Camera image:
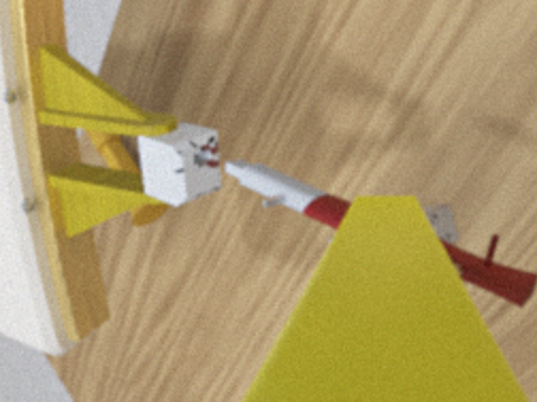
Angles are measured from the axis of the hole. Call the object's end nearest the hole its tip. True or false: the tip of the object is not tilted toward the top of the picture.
False
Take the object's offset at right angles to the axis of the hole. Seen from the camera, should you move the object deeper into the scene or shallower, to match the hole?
Deeper
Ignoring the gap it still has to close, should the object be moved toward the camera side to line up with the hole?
No
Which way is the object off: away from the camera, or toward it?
toward
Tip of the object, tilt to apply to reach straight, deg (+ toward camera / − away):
-8°
